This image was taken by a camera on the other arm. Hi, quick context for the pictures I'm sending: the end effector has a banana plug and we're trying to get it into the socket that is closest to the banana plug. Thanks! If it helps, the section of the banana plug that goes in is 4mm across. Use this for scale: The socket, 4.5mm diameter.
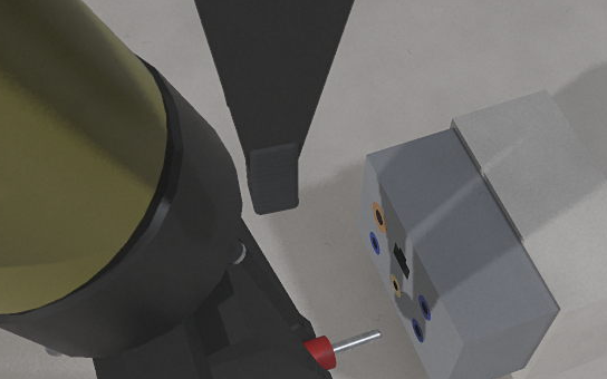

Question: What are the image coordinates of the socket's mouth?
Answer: [424, 307]
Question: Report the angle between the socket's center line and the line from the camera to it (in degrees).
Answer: 73
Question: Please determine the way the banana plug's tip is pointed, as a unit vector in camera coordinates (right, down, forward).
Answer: [0.92, -0.28, 0.28]
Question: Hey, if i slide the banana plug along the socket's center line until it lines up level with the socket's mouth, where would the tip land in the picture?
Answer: [430, 316]
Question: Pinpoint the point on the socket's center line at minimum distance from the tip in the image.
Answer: [374, 325]
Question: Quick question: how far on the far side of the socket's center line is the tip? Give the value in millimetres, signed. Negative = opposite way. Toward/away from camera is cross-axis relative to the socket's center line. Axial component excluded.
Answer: -2
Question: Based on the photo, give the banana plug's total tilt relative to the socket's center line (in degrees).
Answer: 6
